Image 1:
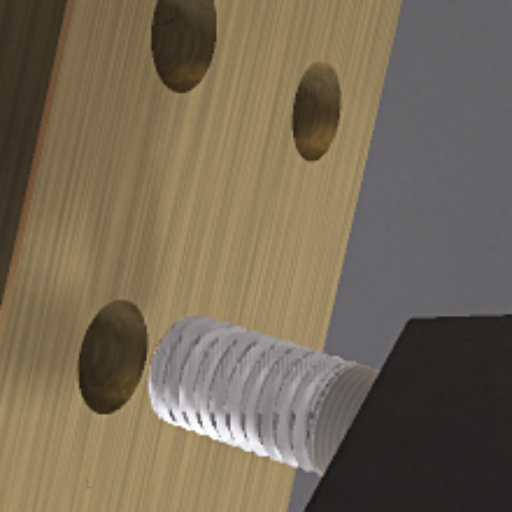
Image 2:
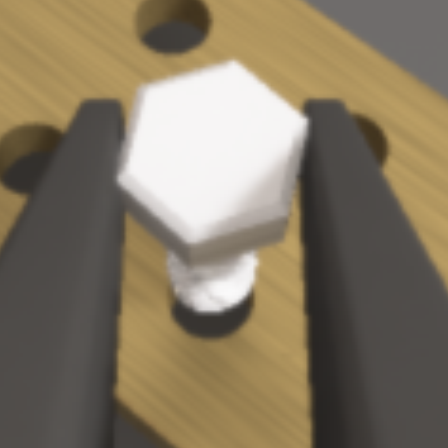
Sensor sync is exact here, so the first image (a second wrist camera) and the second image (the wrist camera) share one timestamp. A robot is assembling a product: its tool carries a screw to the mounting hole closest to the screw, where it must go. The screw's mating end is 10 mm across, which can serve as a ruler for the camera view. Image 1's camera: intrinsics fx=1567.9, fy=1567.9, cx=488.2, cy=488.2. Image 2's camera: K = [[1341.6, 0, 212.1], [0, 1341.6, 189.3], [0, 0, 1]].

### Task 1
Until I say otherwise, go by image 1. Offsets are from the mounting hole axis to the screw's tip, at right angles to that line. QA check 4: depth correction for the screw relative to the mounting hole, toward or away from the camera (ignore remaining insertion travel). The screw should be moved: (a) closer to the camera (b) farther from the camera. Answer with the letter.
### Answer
a
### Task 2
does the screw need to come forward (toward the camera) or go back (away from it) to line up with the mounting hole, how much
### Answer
forward, 1 mm
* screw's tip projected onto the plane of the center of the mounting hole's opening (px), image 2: [211, 292]
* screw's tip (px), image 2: [211, 270]
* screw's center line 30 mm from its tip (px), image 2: [211, 174]
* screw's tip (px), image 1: [181, 367]
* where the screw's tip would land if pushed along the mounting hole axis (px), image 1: [119, 352]
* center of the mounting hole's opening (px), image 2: [210, 298]
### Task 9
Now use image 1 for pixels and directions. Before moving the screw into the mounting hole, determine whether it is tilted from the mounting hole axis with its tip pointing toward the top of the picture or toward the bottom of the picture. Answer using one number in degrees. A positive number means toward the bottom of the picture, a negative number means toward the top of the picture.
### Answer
-4
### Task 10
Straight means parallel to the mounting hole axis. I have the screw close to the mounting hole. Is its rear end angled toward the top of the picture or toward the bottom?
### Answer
Bottom
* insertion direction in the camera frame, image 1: [-0.92, -0.23, 0.33]
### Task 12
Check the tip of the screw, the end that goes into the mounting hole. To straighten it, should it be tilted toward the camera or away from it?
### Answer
Toward the camera
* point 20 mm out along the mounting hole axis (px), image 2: [210, 227]
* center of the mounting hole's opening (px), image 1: [113, 357]
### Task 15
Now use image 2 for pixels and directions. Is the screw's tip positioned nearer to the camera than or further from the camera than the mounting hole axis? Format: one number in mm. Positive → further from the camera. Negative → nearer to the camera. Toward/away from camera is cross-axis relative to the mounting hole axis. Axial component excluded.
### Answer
1
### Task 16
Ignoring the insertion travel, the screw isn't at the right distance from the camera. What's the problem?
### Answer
It's too far from the camera.
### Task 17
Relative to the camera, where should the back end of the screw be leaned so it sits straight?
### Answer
Away from the camera
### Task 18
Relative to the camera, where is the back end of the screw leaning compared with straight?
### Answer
Toward the camera
